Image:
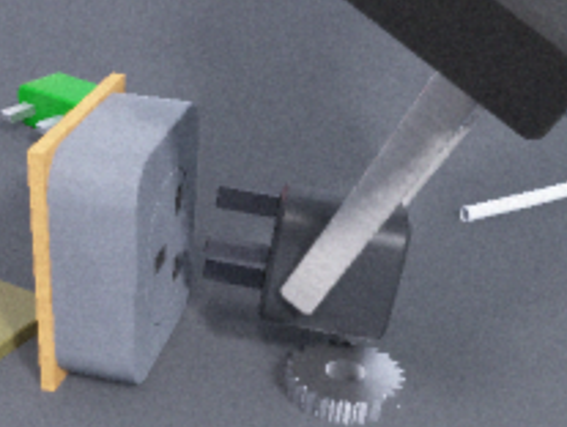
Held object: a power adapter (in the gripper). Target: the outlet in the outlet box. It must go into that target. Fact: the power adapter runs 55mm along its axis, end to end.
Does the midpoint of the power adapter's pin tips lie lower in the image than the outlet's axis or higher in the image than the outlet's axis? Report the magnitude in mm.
Higher, 5 mm
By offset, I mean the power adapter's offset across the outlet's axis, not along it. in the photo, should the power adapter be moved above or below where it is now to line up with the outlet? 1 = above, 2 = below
2
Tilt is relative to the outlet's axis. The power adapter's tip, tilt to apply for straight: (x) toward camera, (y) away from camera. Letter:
y
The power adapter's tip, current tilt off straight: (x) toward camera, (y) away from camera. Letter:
x
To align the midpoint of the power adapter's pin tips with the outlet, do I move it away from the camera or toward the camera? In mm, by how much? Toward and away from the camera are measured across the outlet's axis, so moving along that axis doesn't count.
Can't tell exactly from this view: somewhere between 13 mm toward and 1 mm away. I'd look again from closer, or from another side.
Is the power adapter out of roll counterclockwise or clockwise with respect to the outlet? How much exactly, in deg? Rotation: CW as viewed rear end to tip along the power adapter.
Clockwise, 15 degrees
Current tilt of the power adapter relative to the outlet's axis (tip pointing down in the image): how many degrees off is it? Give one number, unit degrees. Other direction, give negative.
-1
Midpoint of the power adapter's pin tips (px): (208, 238)
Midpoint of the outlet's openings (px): (168, 247)
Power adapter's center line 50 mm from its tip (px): (375, 269)
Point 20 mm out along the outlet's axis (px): (234, 258)
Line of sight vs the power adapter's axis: 87 degrees
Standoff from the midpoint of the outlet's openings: 9 mm
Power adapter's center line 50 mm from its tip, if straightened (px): (377, 265)
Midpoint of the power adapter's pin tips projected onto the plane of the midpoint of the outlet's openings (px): (177, 233)
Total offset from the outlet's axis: 10 mm
